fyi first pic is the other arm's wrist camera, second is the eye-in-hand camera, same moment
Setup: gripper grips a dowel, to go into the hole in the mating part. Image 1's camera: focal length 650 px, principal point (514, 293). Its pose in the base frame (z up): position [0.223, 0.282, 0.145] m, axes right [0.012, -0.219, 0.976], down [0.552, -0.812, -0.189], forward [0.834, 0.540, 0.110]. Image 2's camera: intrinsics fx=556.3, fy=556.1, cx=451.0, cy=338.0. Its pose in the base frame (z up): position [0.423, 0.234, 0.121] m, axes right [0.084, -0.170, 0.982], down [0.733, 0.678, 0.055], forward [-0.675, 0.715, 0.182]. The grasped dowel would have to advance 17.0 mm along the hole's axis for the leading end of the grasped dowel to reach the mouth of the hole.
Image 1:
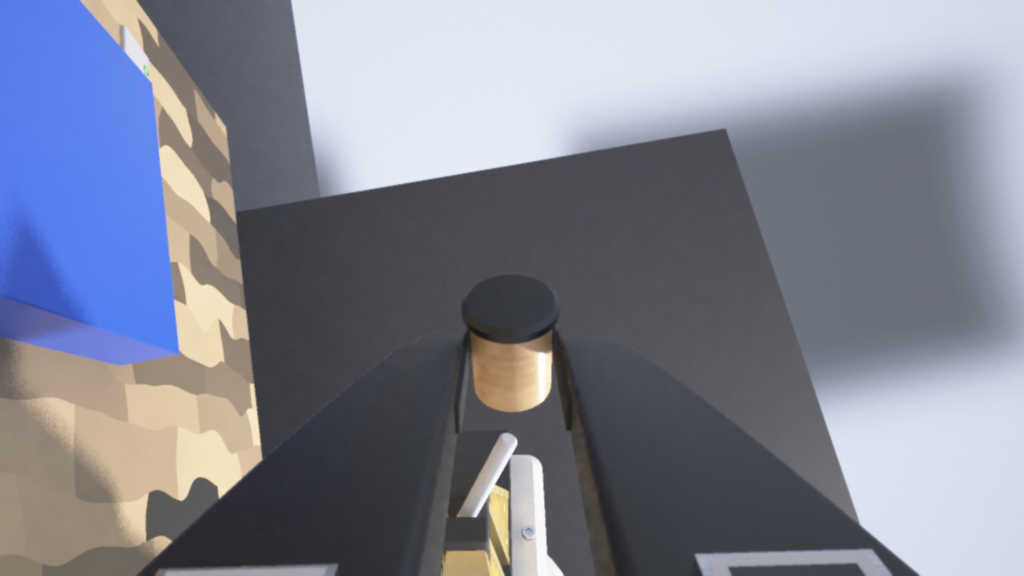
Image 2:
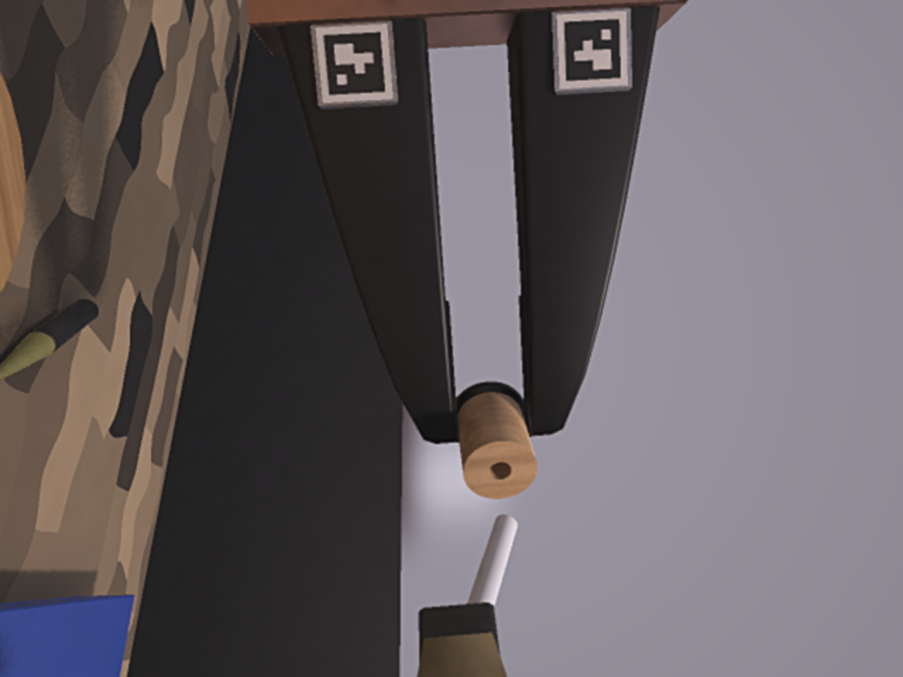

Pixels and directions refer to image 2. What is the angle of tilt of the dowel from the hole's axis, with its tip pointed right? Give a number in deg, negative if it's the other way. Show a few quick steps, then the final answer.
Tip at (506, 520)
10 mm back along its center line: (495, 558)
If it were straight, that would be at (515, 561)
The difference has a component of 19.3 px left
At about 5.28 px/mm, that's 19.3 / 5.28 = 3.7 mm
Its tail end leans asin(3.7 / 10) = 22° that way, so its tip points right
Answer: +22
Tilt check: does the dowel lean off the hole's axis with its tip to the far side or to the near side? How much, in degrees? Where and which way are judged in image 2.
5° to the far side
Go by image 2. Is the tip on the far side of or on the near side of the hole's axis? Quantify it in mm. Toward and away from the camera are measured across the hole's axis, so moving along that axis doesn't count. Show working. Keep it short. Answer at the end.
Image 2: tip at (506, 520), hole at (500, 471)
Image 1: tip at (509, 438), hole at (512, 383)
Let g be the gap along the axis, d the offset away from image 2's camera, and s the offset to the right in image 2
s ≈ -0.8 mm
In image 2 it looks 10.0 mm out along the axis: 0.67 g + 0.74 d = 10.0
In image 1 it looks 13.3 mm out along the axis: 0.71 g - 0.7 d + 0.1 s = 13.3
Solving: g = 17.0 mm, d = -1.9 mm
Answer: 1.9 mm to the near side
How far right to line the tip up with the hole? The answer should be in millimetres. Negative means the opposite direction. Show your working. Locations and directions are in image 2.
Tip at (506, 520), hole at (500, 471)
Gap along the axis ≈ 17.0 mm
Pushed straight in, it lands at (495, 465)
Its miss has a component of 3.6 px left
Scale that way ≈ 4.3 px/mm
Offset = 3.6 / 4.3 = 0.8 mm
Answer: +0.8
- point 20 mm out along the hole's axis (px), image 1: (513, 440)
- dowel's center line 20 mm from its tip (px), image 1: (482, 488)
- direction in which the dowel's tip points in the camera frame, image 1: [0.36, -0.76, -0.54]
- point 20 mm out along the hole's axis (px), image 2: (514, 538)
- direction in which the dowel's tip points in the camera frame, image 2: [0.31, -0.44, 0.84]
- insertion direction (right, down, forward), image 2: [-0.07, -0.47, 0.88]
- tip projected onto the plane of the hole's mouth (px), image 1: (507, 389)
